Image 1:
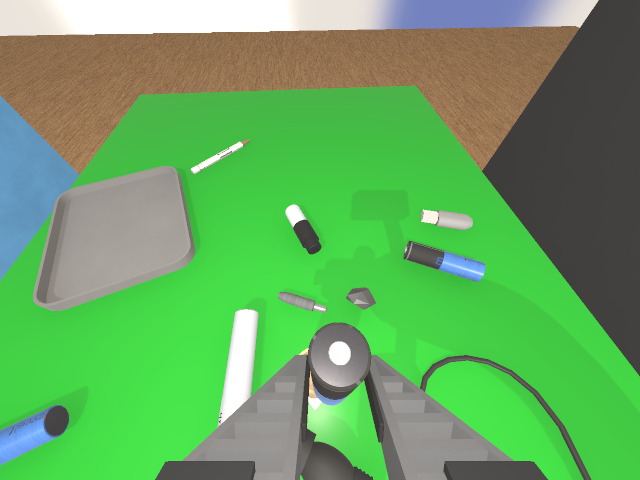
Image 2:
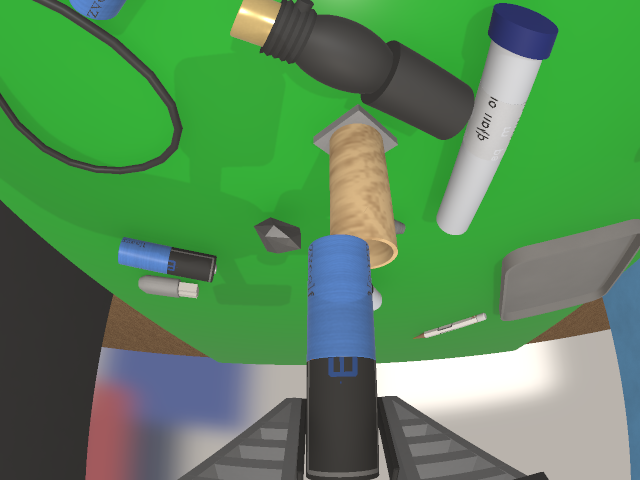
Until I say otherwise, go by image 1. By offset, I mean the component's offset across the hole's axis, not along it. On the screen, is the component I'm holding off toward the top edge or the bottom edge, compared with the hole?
bottom
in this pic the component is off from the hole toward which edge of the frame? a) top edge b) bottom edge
b
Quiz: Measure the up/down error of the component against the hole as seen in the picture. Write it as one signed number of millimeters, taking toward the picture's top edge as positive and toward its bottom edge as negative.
-6.6 mm
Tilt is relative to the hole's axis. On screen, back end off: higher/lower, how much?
Higher, 2°
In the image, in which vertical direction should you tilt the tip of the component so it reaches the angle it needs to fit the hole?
Up
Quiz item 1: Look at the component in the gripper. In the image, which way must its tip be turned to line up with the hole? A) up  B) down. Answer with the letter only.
A
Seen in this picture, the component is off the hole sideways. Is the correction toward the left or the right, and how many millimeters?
Toward the left, 8.5 mm
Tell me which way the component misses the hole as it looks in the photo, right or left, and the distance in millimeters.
Right, 8.5 millimeters
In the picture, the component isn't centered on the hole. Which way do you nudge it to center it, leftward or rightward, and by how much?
Leftward, 8.5 mm
